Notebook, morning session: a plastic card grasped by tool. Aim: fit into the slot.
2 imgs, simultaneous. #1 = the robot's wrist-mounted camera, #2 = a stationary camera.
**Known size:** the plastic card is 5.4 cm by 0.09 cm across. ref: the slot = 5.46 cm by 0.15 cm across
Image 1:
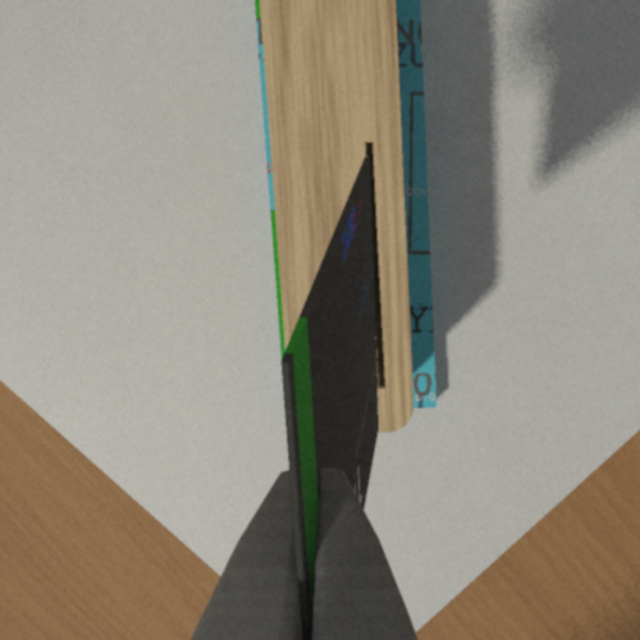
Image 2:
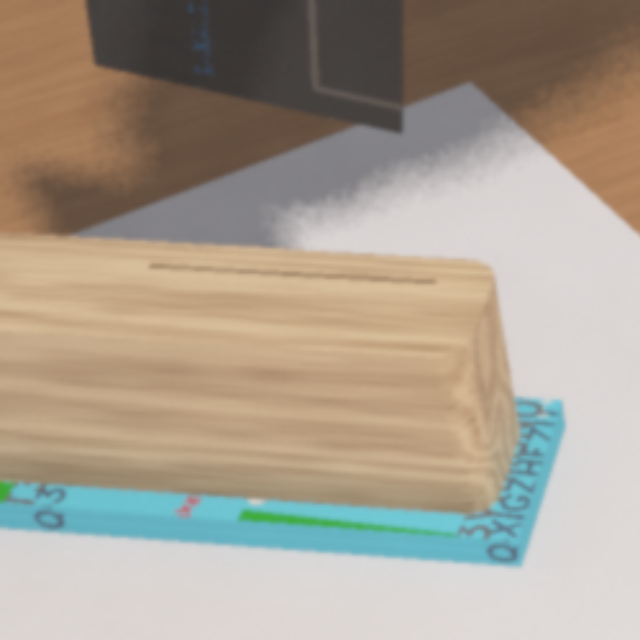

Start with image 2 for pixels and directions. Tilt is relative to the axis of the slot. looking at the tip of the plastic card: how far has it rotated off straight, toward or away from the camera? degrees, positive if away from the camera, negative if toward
+8.4°

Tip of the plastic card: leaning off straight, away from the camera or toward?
Away

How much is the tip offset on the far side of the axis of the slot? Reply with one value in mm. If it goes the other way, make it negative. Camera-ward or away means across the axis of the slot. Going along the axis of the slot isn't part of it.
0.2

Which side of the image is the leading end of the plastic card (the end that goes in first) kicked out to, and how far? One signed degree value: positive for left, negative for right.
7.6°

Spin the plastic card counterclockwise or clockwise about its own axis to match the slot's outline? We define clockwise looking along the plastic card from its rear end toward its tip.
Counterclockwise
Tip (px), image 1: [372, 299]
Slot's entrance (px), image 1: [375, 268]
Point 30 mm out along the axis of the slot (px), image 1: [372, 292]
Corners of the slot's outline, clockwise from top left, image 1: [365, 146], [373, 145], [385, 384], [378, 384]
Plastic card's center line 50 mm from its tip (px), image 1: [340, 427]
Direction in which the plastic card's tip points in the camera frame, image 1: [0.07, -0.41, 0.91]
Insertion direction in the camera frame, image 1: [0.00, -0.23, 0.97]
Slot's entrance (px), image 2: [290, 272]
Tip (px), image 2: [248, 99]
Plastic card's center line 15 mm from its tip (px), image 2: [243, 26]
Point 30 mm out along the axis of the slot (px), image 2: [256, 133]
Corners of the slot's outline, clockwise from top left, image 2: [154, 262], [432, 278], [429, 283], [151, 267]
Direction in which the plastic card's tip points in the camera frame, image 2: [-0.13, 0.61, 0.78]
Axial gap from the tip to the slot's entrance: 36.6 mm
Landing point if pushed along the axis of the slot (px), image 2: [291, 272]
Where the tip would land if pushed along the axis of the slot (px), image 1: [376, 268]

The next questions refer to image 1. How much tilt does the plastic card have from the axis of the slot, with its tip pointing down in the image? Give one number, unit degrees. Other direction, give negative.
-10.7
